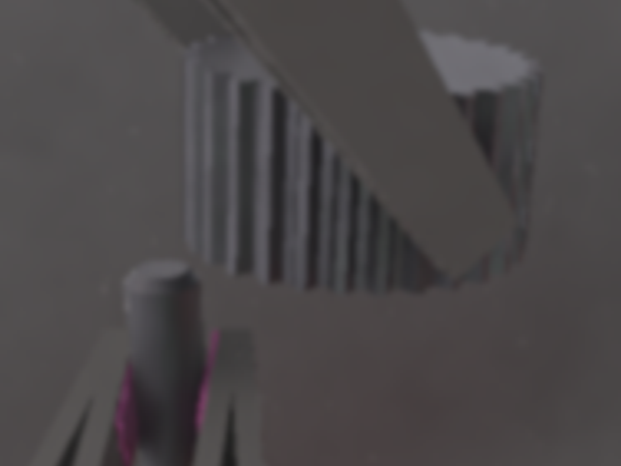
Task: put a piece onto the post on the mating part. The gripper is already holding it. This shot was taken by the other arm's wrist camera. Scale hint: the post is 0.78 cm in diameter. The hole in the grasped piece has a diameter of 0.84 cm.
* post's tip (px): x=161, y=269
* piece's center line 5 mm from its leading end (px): x=356, y=188
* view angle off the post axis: 70°
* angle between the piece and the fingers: 39°
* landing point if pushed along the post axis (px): x=355, y=266
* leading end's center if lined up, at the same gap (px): x=159, y=239
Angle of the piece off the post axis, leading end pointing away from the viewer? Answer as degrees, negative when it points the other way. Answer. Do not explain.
-1
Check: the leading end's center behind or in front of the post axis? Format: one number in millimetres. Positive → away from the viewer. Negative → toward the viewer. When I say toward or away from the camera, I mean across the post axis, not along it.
-2
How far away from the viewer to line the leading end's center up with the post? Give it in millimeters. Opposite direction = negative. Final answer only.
2
